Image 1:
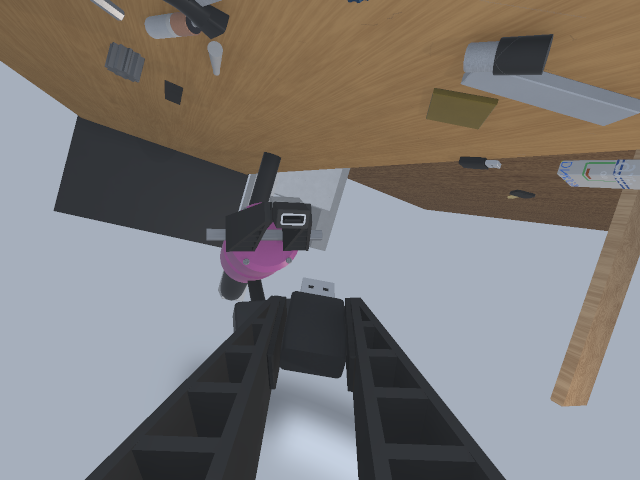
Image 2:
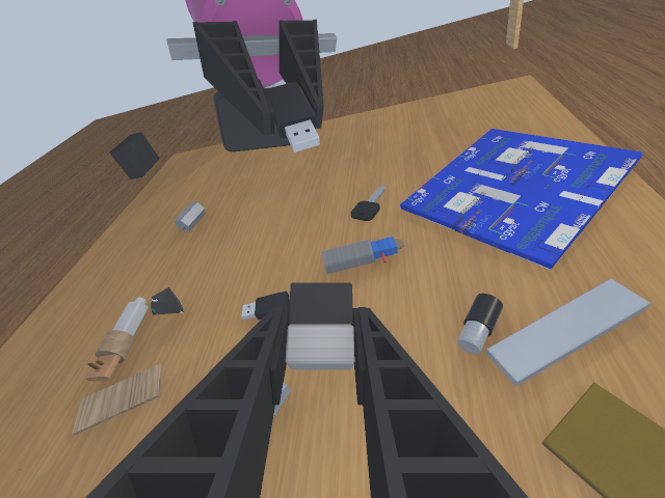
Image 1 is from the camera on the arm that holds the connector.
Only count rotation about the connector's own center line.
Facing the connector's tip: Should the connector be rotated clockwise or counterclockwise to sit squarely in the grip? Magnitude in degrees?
11° clockwise
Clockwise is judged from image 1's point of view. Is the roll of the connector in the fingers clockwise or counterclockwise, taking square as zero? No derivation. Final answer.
clockwise
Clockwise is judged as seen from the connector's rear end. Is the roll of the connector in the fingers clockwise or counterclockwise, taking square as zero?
clockwise
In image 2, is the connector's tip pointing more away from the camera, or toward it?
toward
